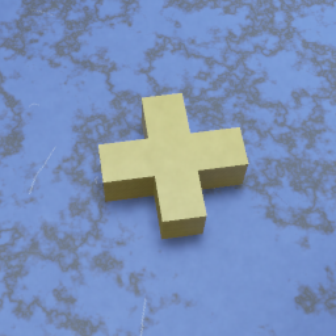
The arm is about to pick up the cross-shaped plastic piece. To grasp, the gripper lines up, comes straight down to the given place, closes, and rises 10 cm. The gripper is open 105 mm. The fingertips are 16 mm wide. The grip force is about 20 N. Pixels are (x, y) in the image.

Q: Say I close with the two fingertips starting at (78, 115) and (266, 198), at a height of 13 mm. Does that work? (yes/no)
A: yes
